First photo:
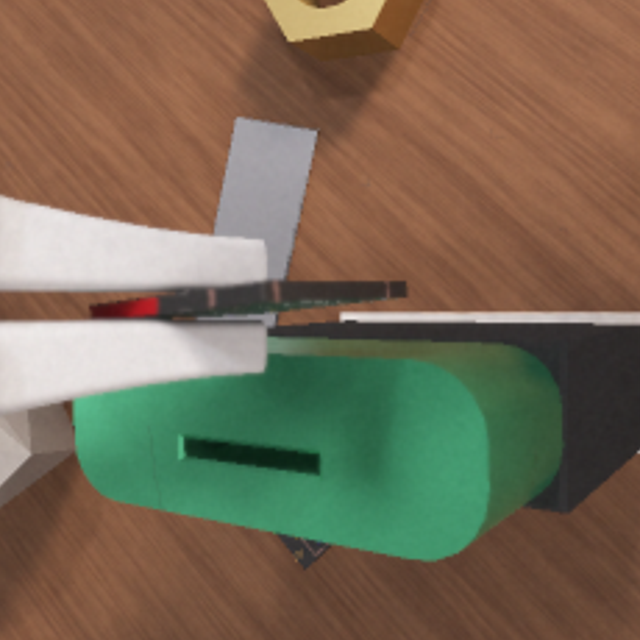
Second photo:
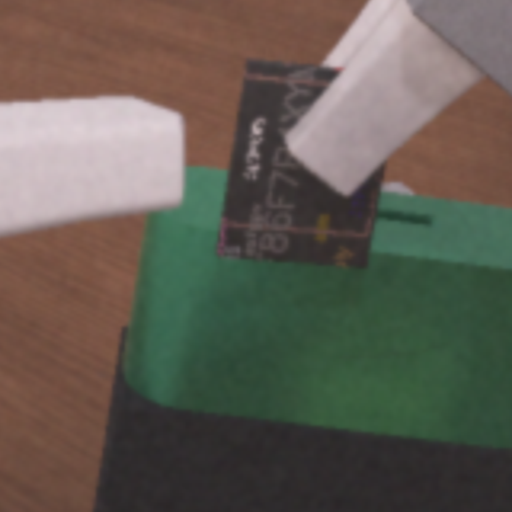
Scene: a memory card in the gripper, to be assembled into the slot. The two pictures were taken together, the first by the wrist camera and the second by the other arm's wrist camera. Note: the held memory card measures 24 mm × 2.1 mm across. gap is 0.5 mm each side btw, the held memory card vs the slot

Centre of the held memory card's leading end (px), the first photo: (327, 298)
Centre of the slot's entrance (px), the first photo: (244, 456)
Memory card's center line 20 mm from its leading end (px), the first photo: (239, 301)
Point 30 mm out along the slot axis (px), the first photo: (89, 502)
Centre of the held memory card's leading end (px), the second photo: (291, 260)
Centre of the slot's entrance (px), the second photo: (362, 211)
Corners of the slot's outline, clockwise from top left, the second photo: (290, 198), (431, 217), (434, 224), (292, 205)
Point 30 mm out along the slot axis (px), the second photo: (393, 47)
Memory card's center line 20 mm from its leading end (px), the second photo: (311, 141)
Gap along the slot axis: 0.2 mm
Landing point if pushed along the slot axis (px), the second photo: (290, 261)
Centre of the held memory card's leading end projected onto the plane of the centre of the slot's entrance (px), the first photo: (328, 298)

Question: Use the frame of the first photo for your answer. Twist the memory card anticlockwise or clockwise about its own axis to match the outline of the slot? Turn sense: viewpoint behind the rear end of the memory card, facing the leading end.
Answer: Clockwise

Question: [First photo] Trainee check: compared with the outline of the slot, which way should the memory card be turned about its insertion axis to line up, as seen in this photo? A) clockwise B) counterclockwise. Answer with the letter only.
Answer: A

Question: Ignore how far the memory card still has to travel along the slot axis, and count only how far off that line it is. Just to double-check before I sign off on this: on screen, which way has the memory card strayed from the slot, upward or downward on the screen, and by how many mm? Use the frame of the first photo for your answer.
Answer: Upward, 19.8 mm

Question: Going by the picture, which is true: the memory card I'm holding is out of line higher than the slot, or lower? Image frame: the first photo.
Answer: higher

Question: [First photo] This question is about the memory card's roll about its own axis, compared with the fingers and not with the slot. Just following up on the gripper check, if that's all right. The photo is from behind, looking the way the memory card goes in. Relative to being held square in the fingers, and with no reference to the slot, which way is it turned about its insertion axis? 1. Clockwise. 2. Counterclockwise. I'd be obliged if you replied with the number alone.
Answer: 2

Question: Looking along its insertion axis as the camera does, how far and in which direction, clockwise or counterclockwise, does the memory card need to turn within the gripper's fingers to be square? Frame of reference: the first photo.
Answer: It needs to turn 6° clockwise in the fingers.

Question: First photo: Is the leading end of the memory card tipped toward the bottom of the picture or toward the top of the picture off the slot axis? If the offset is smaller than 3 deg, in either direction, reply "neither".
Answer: neither

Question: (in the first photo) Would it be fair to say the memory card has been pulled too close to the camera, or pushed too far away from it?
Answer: pulled
